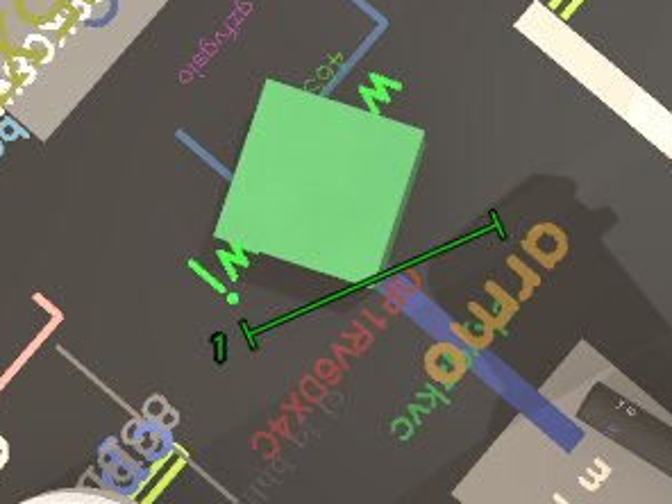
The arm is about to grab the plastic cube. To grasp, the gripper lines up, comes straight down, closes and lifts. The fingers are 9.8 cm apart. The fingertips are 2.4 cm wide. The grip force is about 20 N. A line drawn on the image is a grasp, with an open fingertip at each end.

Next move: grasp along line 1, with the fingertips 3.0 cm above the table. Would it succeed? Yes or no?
No
